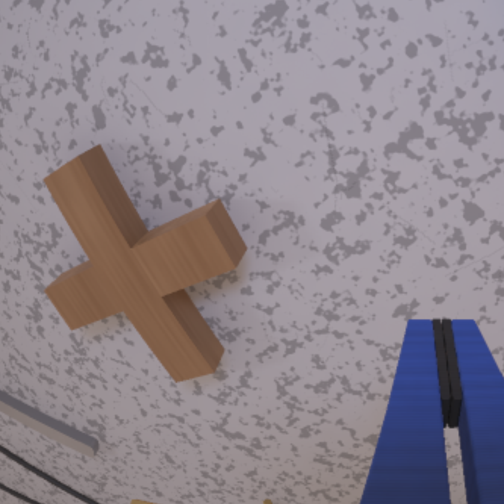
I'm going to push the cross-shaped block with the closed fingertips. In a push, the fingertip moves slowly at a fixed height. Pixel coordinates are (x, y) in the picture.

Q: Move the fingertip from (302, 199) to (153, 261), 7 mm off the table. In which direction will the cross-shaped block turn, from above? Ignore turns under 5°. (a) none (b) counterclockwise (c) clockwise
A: a

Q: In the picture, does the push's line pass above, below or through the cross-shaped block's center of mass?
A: Through it

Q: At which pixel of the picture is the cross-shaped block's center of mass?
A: (135, 271)

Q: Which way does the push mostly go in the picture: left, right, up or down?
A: left
